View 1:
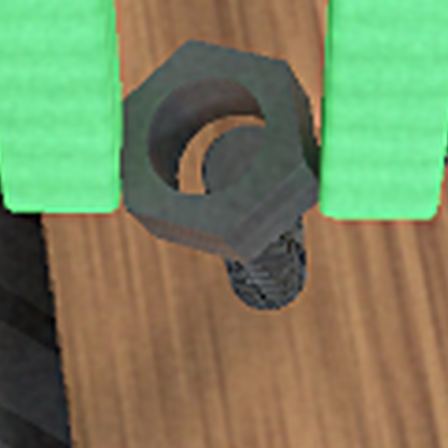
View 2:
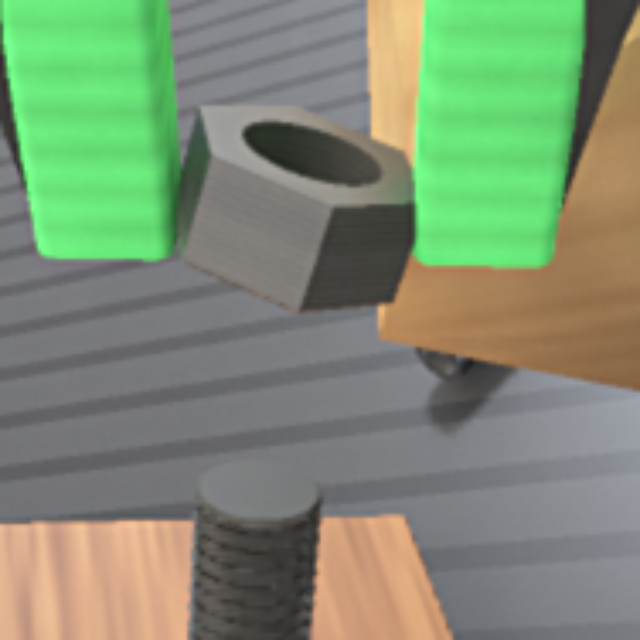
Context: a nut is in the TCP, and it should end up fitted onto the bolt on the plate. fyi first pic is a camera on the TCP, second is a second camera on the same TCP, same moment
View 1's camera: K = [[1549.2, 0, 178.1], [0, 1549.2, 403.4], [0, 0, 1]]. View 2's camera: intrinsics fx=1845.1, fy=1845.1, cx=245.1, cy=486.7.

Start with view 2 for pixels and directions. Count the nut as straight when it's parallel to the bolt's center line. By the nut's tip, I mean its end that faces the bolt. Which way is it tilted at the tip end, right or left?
left
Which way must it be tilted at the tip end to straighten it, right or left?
right
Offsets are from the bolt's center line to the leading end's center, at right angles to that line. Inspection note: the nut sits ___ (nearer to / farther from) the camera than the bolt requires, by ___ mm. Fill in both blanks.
Farther from, 4.9 mm
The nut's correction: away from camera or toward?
Toward the camera.
